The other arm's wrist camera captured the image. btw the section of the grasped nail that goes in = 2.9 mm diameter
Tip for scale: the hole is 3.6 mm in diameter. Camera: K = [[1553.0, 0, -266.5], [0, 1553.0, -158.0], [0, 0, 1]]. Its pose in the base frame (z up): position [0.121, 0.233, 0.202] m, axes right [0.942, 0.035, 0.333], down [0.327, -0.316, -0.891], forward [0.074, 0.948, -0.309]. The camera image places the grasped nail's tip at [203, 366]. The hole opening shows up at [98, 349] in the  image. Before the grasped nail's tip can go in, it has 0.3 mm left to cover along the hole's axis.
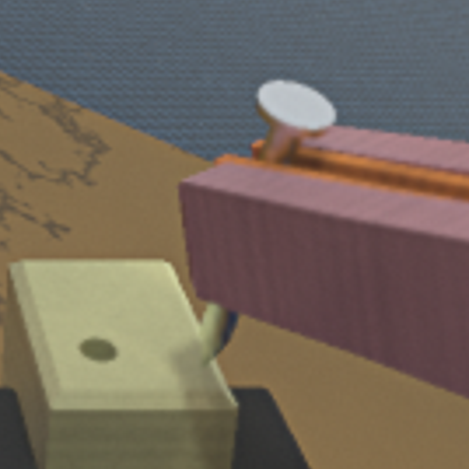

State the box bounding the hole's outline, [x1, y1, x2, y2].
[79, 338, 117, 361]
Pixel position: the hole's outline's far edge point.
[100, 338]
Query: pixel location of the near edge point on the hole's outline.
[96, 361]
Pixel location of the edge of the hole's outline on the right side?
[117, 353]
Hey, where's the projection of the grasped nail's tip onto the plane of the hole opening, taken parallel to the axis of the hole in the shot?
[203, 369]
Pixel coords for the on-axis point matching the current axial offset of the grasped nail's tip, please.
[98, 346]
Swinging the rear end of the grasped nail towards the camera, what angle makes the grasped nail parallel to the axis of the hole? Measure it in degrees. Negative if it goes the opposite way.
-8
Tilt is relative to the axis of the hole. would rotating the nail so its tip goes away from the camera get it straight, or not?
no
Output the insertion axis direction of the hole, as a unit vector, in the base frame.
[0.33, 0.00, -0.94]
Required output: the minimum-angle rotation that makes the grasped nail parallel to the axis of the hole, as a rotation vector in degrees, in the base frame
[-9, -7, -3]
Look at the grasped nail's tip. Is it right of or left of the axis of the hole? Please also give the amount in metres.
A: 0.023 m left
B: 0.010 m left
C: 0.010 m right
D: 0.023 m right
C
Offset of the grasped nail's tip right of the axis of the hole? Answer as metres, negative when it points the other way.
+0.010
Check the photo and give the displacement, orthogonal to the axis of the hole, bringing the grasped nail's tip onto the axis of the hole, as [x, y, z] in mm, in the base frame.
[-8.7, 2.6, -3.1]
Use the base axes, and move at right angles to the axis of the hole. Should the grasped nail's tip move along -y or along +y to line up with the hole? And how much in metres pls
0.003 m +y
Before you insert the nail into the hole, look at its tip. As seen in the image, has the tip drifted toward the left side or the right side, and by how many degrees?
The left side, 9 degrees
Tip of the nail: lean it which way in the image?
Right
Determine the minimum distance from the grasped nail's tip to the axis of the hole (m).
0.010
